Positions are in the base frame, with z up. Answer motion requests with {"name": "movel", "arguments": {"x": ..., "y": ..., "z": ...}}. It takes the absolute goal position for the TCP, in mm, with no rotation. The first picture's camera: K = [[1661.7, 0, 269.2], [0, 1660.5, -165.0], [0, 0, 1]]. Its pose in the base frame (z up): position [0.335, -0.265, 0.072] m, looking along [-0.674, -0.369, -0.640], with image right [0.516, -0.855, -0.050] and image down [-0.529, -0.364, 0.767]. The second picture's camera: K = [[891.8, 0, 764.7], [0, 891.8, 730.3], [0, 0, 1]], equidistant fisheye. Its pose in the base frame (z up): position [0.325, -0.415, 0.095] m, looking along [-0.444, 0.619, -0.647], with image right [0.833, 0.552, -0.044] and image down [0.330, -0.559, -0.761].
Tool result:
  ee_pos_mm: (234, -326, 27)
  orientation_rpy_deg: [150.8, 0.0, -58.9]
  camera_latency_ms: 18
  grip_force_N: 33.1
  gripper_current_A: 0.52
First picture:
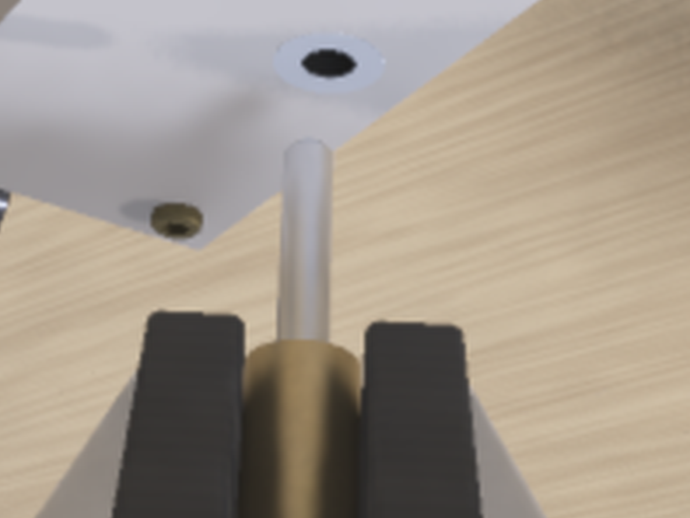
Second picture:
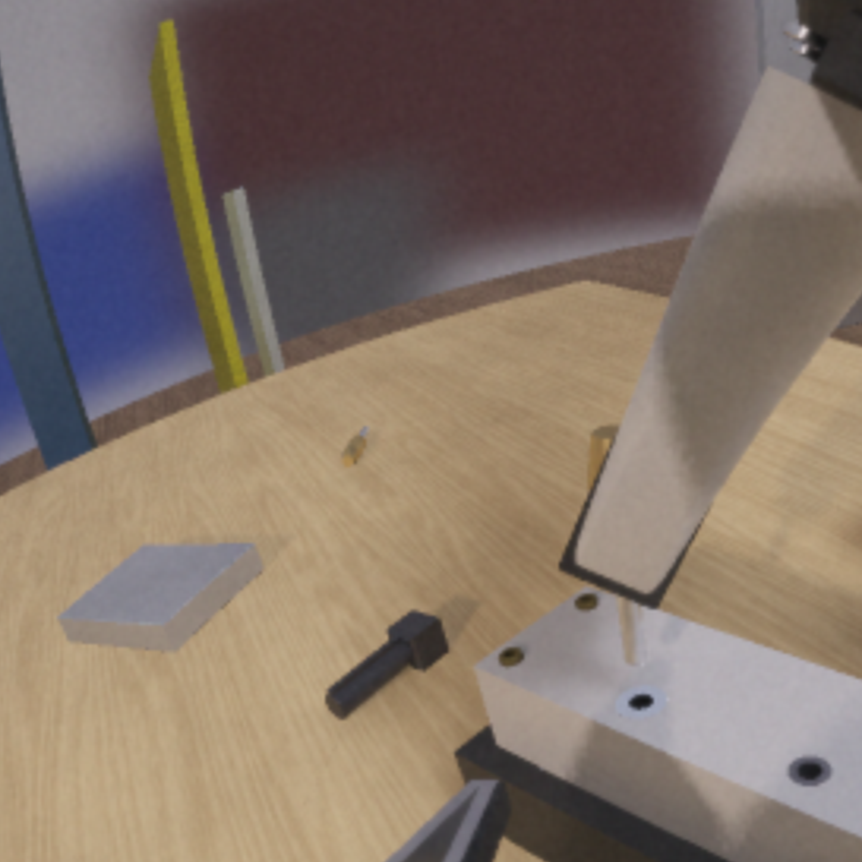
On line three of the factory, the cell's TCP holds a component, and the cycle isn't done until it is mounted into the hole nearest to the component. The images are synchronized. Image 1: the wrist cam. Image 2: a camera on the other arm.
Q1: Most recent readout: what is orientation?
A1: [150.8, 0.0, -58.9]
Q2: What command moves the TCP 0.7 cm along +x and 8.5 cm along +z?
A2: {"name": "movel", "arguments": {"x": 241, "y": -326, "z": 112}}
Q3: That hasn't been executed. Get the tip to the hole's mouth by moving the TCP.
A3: {"name": "movel", "arguments": {"x": 235, "y": -327, "z": 19}}
